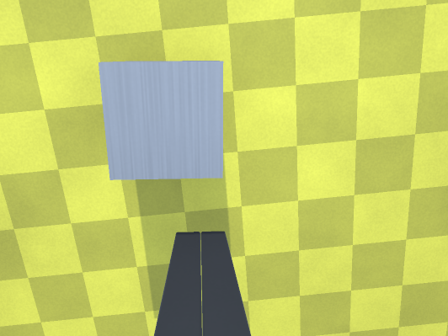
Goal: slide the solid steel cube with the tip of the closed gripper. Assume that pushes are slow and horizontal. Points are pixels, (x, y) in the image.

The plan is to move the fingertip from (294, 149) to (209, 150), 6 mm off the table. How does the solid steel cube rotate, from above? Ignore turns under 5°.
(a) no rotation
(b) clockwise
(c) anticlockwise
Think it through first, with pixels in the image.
In the image, it goes mostly left.
The center of mass is at (168, 114). Projected to the push's height, it's at (171, 109).
The push's line passes below the center of mass.
Pushing left, below the center of mass, turns it clockwise.
Answer: b
